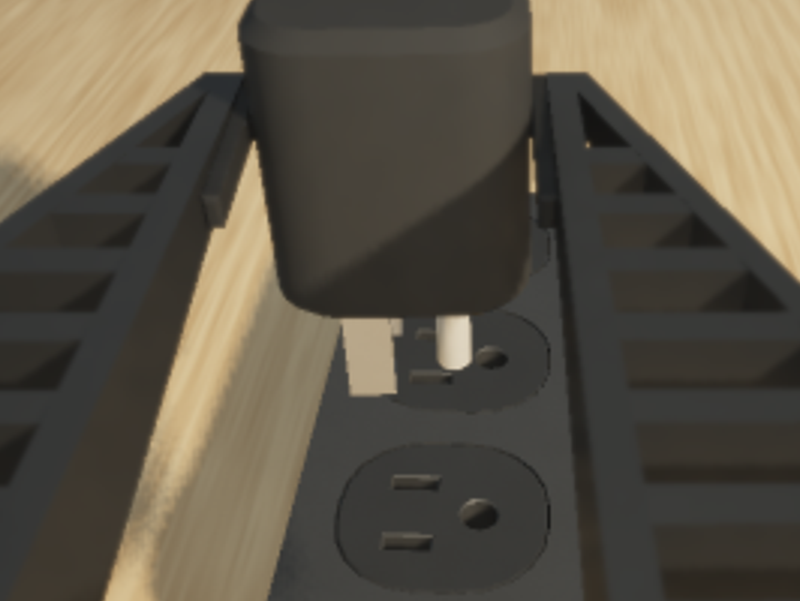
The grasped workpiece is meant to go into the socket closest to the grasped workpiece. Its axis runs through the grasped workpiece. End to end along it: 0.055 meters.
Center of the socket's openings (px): [443, 512]
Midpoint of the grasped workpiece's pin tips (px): [413, 361]
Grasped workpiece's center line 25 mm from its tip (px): [402, 216]
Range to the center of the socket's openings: 17.6 cm
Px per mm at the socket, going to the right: 6.2
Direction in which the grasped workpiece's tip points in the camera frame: [0.01, 0.81, 0.58]
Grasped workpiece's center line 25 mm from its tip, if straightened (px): [407, 214]
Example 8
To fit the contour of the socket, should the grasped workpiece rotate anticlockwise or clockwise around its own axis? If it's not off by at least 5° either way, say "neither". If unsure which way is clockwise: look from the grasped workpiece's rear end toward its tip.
neither
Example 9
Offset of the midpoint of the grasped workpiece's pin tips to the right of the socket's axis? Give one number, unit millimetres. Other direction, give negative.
-3.6
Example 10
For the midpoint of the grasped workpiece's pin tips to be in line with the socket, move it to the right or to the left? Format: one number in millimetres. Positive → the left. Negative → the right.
-3.6
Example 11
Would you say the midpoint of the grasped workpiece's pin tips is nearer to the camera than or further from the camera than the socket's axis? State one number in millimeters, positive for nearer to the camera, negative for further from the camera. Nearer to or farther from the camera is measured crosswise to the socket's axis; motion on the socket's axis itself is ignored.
+0.4
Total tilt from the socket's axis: 2°
